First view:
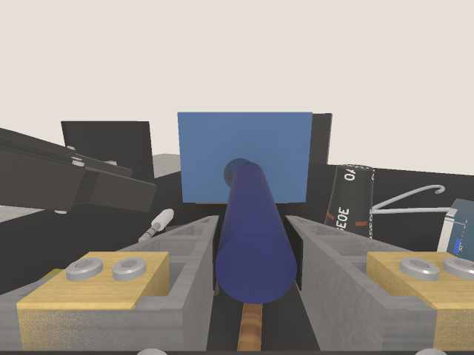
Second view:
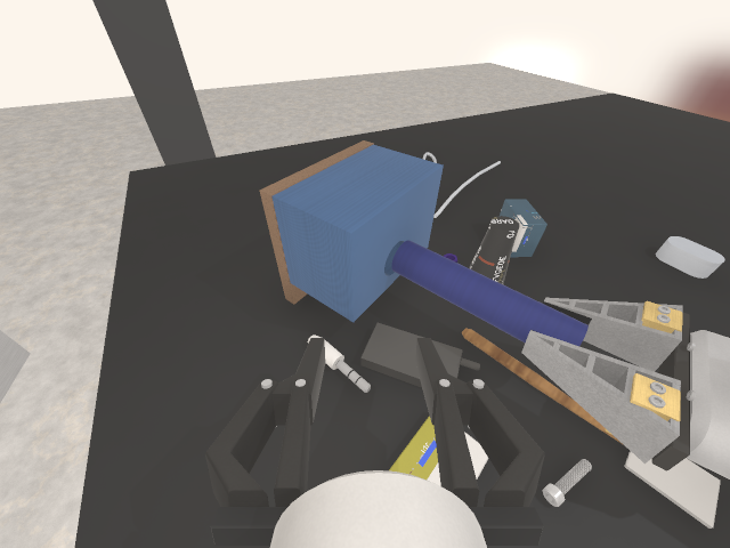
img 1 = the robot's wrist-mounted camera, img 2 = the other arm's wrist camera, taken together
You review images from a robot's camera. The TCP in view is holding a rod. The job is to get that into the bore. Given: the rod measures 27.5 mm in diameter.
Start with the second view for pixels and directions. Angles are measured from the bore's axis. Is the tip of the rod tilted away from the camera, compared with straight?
Yes

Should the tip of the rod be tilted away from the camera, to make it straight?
No

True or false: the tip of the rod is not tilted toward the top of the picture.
False

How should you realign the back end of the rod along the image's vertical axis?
Tilt it up

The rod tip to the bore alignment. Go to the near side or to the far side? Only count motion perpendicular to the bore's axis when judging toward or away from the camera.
near side

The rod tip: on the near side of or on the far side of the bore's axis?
far side

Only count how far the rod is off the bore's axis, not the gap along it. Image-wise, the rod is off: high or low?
High

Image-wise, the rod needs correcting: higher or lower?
Lower
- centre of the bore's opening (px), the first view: [240, 174]
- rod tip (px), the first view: [248, 177]
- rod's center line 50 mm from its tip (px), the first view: [250, 195]
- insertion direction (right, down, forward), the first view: [-0.01, -0.24, 0.97]
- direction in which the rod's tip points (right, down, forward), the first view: [0.03, -0.25, 0.97]
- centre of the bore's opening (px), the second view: [395, 258]
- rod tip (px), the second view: [401, 256]
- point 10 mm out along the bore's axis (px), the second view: [406, 263]
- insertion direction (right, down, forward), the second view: [-0.80, -0.42, 0.44]
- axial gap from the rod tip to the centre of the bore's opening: 1 mm
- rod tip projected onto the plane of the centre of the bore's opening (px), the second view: [400, 255]
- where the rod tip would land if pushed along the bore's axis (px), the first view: [248, 176]
